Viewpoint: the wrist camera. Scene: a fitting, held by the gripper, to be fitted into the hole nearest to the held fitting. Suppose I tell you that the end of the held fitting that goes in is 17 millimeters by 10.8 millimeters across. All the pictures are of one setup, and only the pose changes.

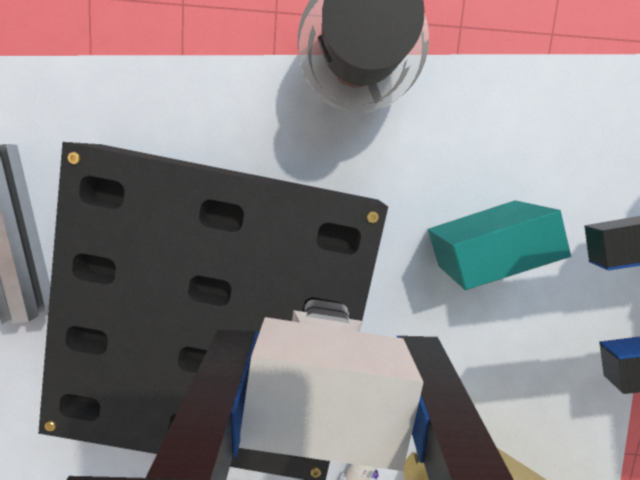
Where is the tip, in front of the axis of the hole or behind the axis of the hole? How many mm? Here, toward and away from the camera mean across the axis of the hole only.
4.9 mm in front
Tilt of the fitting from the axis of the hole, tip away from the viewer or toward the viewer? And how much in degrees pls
0.0 deg
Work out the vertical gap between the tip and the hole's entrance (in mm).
15.5

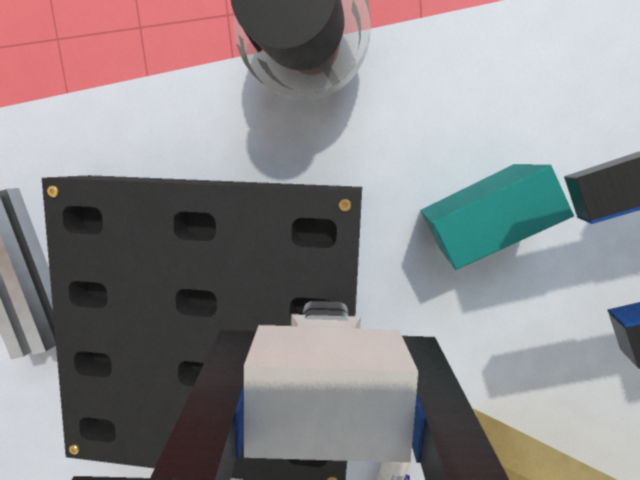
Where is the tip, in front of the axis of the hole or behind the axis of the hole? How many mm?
3.7 mm in front
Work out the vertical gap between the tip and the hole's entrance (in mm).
6.5

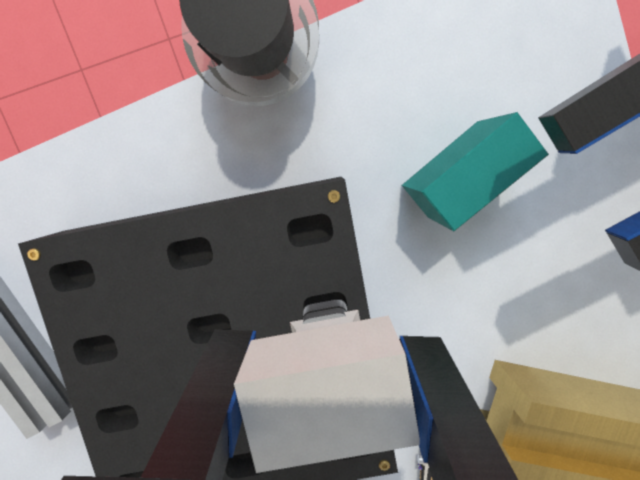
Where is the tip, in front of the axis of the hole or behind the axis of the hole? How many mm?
0.3 mm in front
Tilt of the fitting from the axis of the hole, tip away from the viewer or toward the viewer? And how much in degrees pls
0.2 deg away
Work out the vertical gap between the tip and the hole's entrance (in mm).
8.8

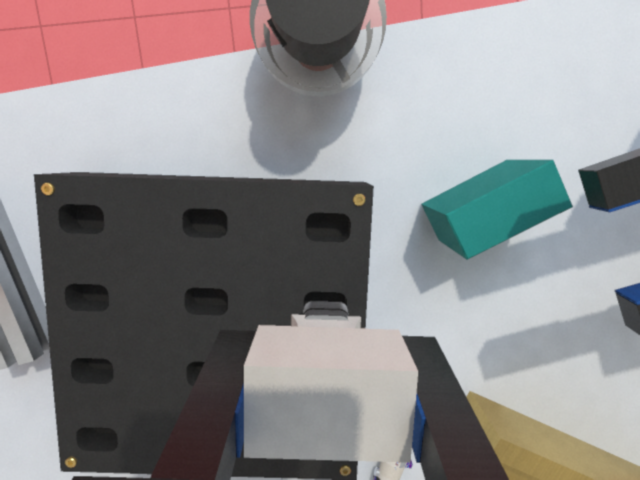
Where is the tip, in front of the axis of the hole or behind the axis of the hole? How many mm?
0.0 mm
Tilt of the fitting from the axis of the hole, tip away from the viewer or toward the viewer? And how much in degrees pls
0.0 deg
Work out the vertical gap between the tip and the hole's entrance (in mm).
10.0

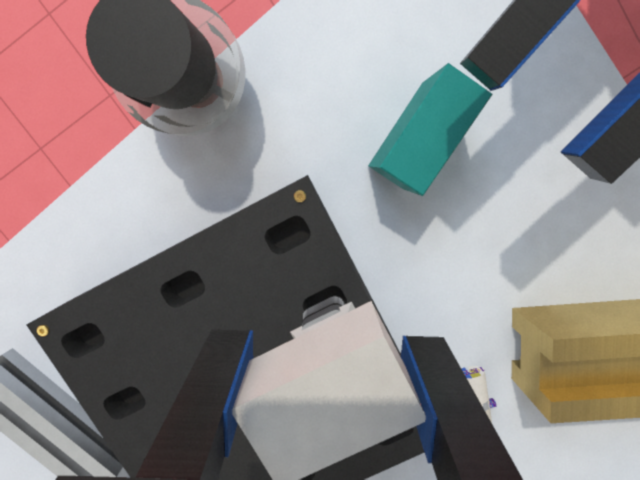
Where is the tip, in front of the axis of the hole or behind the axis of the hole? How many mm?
0.4 mm behind
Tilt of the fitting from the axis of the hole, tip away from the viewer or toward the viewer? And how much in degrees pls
0.2 deg toward
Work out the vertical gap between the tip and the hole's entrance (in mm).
10.8
